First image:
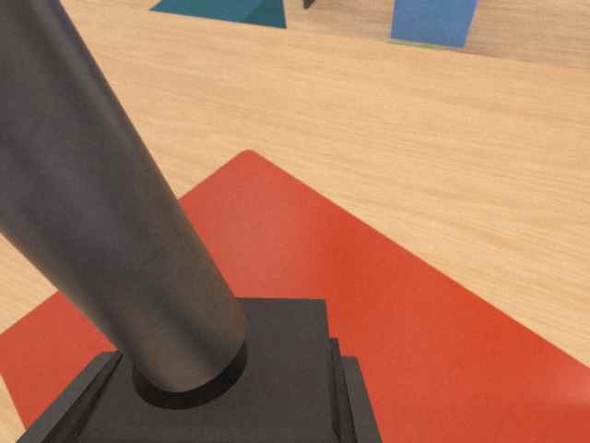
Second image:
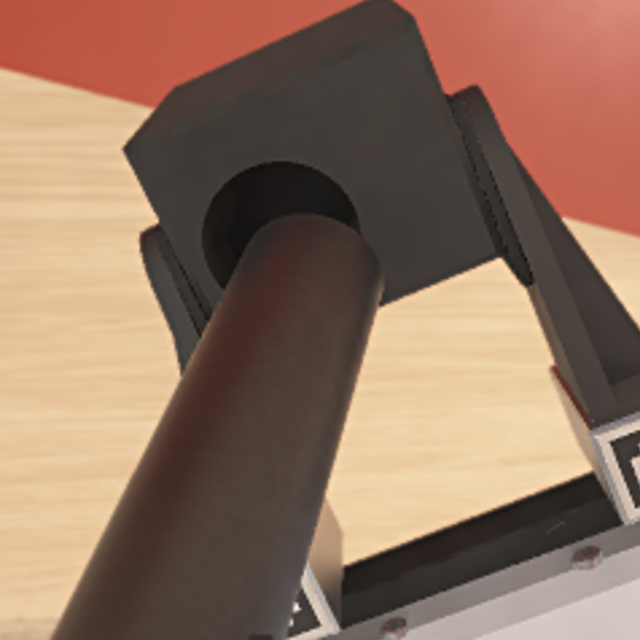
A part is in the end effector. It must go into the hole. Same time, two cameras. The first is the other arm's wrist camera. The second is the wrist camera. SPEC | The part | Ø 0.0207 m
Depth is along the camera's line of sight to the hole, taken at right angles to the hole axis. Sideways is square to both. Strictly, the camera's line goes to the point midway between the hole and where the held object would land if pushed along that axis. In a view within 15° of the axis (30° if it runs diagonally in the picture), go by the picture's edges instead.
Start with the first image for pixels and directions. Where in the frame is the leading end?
[196, 339]
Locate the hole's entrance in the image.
[192, 357]
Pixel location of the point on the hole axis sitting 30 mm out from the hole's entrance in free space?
[172, 238]
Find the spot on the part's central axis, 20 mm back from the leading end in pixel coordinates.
[141, 267]
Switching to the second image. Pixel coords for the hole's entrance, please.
[281, 240]
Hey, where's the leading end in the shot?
[312, 275]
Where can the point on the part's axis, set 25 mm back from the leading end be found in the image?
[270, 385]
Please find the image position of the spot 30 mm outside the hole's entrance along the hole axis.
[276, 308]
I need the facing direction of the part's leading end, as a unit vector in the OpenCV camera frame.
[0.20, -0.58, 0.79]
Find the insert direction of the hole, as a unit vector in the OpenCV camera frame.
[-0.02, -0.35, 0.94]
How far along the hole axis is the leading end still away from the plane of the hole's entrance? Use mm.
10 mm
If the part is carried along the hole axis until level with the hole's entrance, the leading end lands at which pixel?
[312, 255]
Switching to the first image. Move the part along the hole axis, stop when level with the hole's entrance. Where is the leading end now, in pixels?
[202, 374]
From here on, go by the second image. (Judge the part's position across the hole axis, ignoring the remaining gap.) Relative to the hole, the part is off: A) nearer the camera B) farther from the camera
B
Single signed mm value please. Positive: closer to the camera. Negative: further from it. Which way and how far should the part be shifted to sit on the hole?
2
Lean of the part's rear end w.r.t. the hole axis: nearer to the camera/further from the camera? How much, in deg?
16° further
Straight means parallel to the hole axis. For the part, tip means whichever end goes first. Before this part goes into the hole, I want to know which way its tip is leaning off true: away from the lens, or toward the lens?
Toward the lens
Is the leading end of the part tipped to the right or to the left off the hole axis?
right
